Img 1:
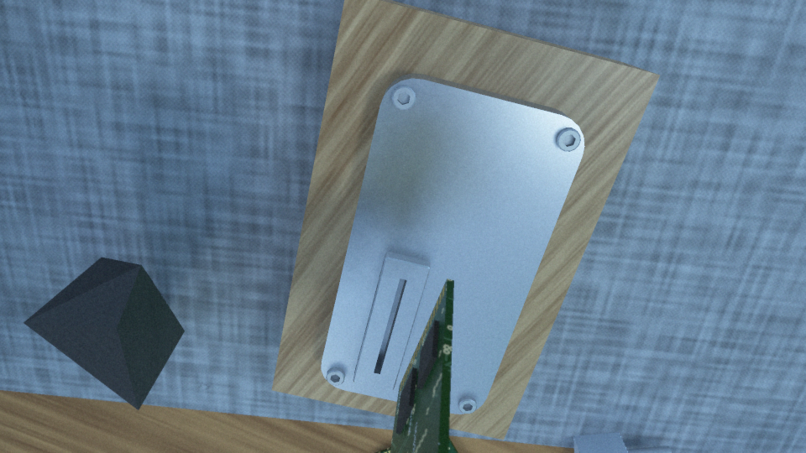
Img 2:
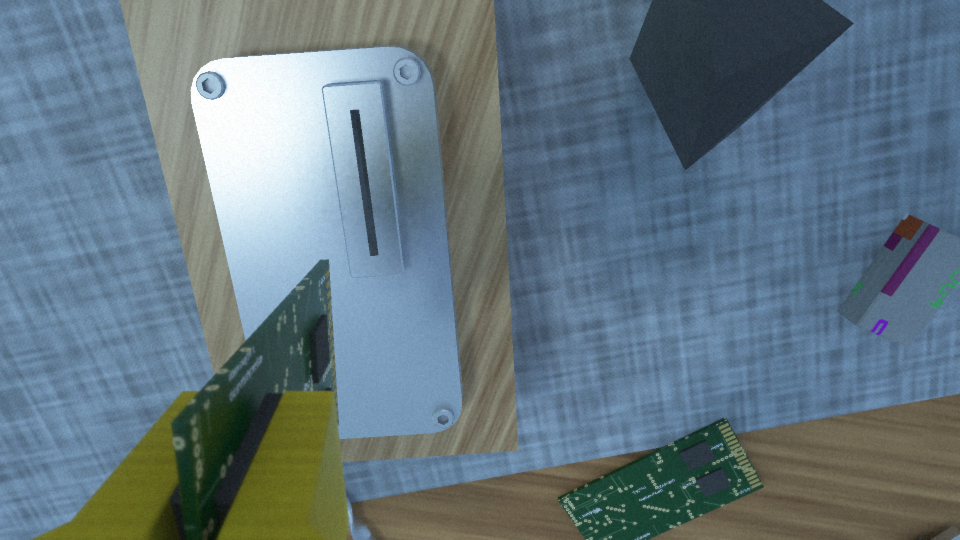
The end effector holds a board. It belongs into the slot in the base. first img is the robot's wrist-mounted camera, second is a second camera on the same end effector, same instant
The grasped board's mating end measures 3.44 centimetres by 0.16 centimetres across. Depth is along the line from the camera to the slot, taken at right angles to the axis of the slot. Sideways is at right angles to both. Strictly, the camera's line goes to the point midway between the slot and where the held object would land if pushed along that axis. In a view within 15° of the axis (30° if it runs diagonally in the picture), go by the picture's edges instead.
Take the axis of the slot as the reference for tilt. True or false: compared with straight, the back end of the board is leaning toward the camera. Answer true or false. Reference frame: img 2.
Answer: true
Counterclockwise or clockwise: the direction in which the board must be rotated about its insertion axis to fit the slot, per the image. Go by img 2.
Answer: counterclockwise
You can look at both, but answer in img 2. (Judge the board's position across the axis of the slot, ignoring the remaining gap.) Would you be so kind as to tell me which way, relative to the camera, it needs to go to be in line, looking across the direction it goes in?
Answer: Toward the camera
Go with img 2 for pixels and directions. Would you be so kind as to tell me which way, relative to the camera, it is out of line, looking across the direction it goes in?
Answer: Away from the camera
